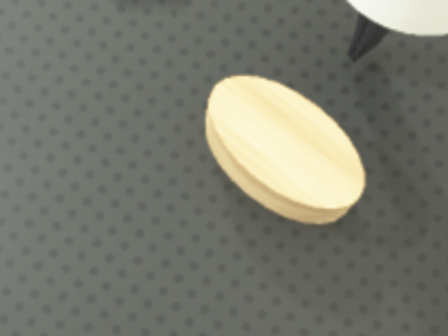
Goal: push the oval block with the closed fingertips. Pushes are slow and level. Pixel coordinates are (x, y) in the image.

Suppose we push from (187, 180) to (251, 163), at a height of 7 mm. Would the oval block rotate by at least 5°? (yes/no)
no
